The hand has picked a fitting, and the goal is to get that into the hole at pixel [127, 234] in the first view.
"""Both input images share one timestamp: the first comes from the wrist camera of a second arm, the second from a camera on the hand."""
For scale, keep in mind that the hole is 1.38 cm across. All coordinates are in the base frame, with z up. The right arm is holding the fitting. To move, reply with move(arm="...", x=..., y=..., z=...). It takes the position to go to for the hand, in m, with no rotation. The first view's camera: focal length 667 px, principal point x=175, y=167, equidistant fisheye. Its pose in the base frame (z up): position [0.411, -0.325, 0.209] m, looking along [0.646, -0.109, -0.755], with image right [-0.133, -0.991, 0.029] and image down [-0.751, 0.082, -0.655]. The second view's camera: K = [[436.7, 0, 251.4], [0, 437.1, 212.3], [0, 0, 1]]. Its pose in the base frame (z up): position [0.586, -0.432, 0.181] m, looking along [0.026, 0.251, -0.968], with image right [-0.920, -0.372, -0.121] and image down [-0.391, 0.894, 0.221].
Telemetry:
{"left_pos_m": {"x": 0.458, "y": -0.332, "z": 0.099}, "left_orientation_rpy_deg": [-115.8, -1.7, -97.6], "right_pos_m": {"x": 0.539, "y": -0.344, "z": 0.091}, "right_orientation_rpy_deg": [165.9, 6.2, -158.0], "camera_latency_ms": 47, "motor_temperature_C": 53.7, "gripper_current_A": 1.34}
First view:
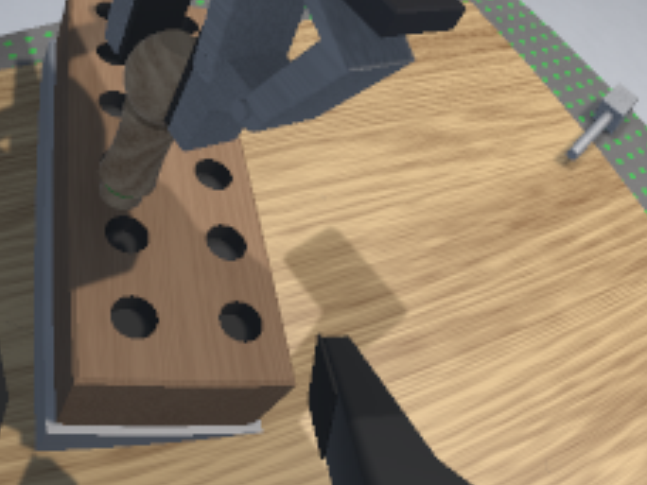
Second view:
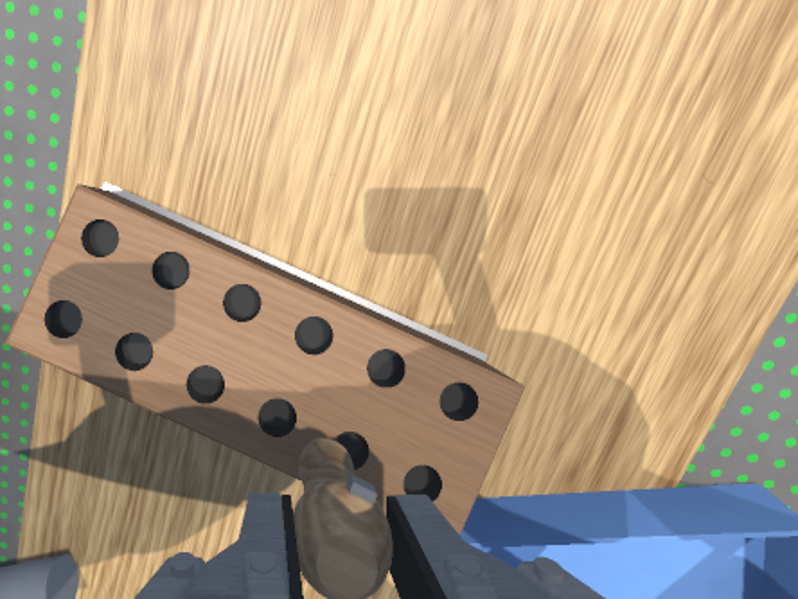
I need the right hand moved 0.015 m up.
move(arm="right", x=0.539, y=-0.344, z=0.106)

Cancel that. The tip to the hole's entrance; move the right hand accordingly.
move(arm="right", x=0.529, y=-0.345, z=0.084)
